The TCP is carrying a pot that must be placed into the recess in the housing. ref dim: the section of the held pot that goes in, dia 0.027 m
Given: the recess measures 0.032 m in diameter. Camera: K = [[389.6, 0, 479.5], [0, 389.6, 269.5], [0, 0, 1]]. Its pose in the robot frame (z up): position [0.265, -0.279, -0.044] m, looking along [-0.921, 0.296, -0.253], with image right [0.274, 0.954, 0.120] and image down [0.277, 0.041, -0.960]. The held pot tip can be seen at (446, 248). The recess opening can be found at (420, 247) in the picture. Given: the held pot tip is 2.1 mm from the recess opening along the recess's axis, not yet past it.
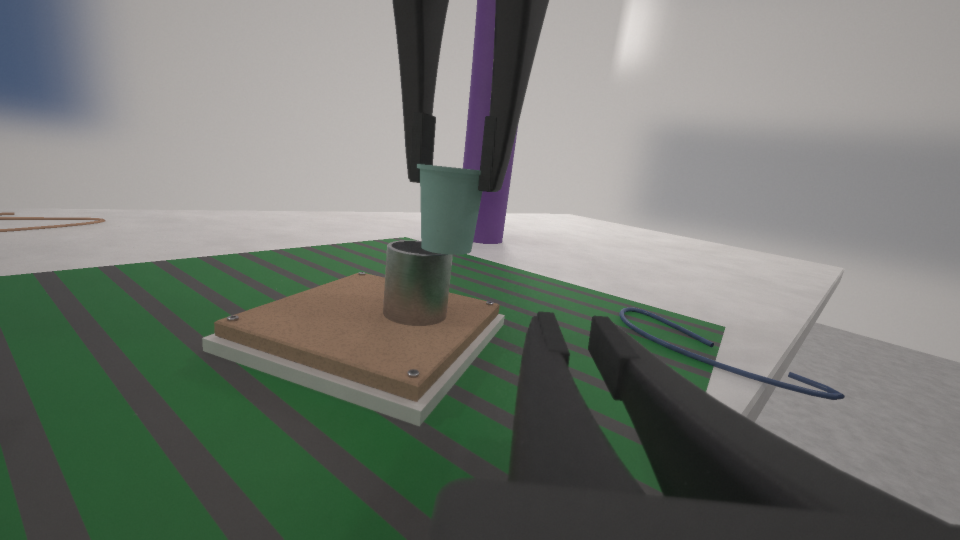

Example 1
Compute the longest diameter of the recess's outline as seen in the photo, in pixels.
58 px

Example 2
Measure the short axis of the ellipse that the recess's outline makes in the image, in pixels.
12 px

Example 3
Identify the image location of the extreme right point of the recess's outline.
(449, 250)

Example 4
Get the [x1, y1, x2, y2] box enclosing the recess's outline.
[391, 241, 449, 254]

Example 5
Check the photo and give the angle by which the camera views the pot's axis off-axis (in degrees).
78.1 deg

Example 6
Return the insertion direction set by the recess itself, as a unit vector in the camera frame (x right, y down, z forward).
[-0.12, 0.96, 0.25]

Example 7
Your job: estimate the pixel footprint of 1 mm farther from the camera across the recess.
0.4

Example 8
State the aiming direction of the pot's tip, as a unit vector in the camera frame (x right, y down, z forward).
[-0.10, 0.96, 0.25]

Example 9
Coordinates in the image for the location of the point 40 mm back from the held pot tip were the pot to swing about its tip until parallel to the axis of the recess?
(454, 173)

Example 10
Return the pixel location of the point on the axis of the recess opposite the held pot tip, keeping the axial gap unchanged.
(420, 243)

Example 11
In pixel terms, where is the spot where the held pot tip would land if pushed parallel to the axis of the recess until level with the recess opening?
(446, 252)

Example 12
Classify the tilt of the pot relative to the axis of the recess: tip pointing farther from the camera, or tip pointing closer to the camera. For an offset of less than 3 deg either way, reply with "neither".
neither

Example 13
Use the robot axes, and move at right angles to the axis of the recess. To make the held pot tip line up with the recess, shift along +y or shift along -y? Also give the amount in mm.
-y, 13 mm

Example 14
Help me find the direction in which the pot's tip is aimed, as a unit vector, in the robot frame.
[0.01, 0.02, -1.00]

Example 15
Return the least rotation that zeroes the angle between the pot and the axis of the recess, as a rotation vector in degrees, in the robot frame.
[-1, 0, 0]

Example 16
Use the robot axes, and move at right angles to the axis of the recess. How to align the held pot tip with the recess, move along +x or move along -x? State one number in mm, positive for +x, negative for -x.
-10

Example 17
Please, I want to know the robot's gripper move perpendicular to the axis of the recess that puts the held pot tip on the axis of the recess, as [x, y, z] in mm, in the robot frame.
[-9.8, -12.6, 0.0]

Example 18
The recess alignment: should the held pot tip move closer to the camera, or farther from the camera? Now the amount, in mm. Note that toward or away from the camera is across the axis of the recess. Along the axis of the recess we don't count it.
Hard to tell from this view: probably between 1 mm closer and 10 mm farther. I'd look again from closer, or from another side.
